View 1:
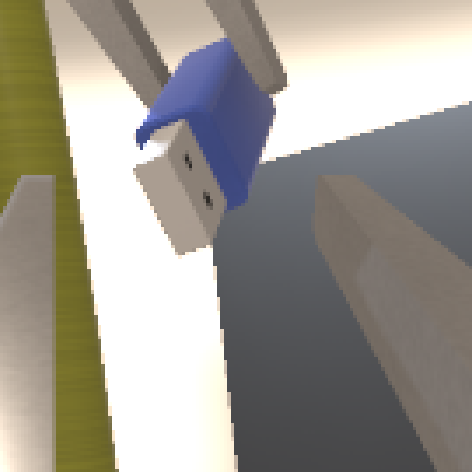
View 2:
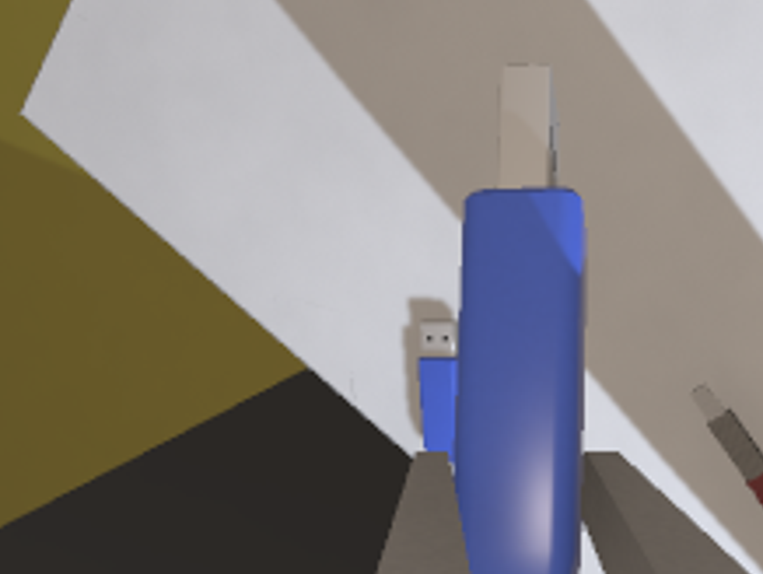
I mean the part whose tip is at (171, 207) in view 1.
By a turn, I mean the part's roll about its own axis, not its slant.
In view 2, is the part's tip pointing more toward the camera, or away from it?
Away
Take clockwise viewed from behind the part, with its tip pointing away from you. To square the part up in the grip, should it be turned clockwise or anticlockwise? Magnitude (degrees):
Clockwise, 12°
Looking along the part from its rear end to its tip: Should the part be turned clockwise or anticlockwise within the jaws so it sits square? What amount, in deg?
Clockwise, 12°
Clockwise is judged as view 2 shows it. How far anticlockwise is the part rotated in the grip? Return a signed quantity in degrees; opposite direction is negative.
12
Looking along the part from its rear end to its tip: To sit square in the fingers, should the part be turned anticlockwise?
No
